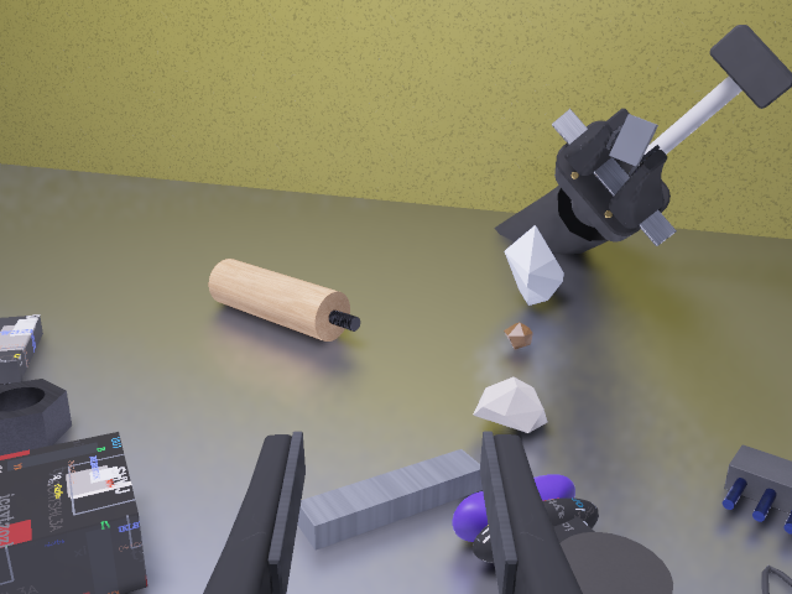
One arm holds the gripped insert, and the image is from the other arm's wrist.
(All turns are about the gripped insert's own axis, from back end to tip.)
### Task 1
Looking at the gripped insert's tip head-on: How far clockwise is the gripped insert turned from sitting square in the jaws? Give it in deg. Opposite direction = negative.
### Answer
-25.5

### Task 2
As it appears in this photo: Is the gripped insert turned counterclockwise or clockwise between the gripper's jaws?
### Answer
Counterclockwise

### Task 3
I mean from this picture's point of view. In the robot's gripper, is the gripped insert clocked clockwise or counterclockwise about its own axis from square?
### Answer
Counterclockwise

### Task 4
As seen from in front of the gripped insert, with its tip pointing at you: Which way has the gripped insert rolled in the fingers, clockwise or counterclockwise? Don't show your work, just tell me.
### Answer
Counterclockwise
